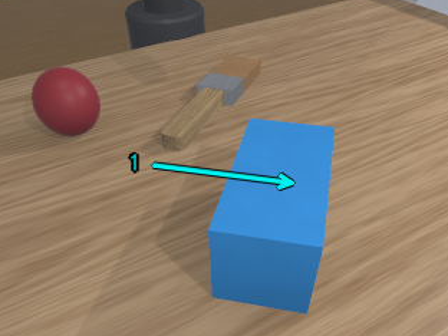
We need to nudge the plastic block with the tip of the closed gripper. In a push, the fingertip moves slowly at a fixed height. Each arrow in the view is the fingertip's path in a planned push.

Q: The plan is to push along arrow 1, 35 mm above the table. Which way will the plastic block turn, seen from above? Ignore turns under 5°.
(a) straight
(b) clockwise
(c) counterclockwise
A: b
